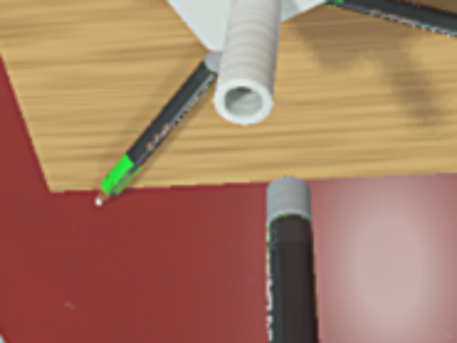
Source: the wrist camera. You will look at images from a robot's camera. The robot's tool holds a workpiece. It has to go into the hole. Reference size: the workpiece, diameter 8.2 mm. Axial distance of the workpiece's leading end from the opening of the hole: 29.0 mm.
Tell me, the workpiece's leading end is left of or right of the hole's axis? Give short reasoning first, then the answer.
Leading end at (288, 187), hole at (243, 103)
Gap along the axis ≈ 29.0 mm
Pushed straight in, it lands at (296, 88)
Its miss has a component of 51.1 px right
Scale that way ≈ 4.76 px/mm
Offset = 51.1 / 4.76 = 10.7 mm
Answer: right
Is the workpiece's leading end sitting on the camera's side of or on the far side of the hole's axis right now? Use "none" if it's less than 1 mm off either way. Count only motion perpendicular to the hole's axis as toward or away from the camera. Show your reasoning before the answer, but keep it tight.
Leading end at (288, 187), hole at (243, 103)
Gap along the axis ≈ 29.0 mm
Pushed straight in, it lands at (296, 88)
Its miss has a component of 20.8 px towards the camera
Scale that way ≈ 3.65 px/mm
Offset = 20.8 / 3.65 = 5.7 mm
Answer: camera's side
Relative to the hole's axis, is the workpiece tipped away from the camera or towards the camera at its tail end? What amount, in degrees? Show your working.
If it were straight, the workpiece would be seen about 45° from end-on
It's seen about 48° from end-on
Its tail end leans 48 - 45 = 3° away from the camera, so its leading end points towards the camera
Answer: away, 3°
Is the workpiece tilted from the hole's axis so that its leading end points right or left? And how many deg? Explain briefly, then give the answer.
Leading end at (288, 187)
30 mm back along its center line: (293, 327)
If it were straight, that would be at (278, 320)
The difference has a component of 16.0 px right
At about 6.18 px/mm, that's 16.0 / 6.18 = 2.6 mm
Its tail end leans asin(2.6 / 30) = 5° that way, so its leading end points left
Answer: left, 5°
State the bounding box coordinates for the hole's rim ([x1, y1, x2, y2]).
[223, 87, 263, 118]
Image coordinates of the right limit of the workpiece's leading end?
(305, 188)
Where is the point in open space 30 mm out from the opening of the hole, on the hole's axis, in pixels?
(228, 206)
